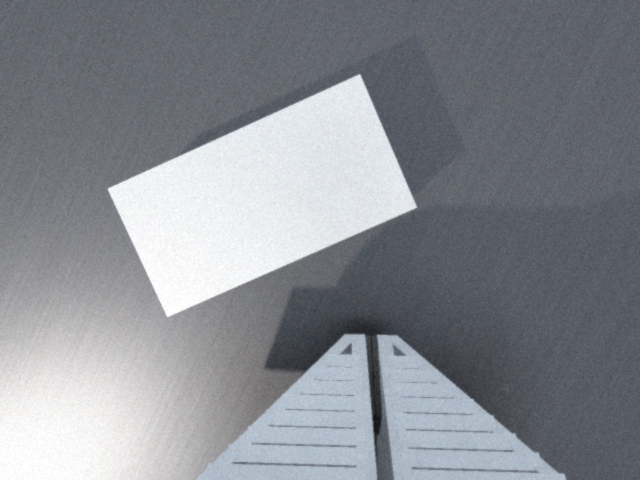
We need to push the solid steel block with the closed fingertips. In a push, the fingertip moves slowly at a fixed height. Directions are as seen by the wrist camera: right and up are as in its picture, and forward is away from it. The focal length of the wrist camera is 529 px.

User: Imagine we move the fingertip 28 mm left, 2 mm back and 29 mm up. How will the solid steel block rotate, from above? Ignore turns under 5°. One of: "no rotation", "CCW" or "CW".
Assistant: CW

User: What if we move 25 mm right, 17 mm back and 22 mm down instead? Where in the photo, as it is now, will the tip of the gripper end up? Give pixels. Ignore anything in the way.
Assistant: (499, 472)

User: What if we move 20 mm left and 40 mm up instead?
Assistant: (286, 178)

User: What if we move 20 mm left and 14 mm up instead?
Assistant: (283, 287)

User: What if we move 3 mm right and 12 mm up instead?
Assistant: (381, 293)
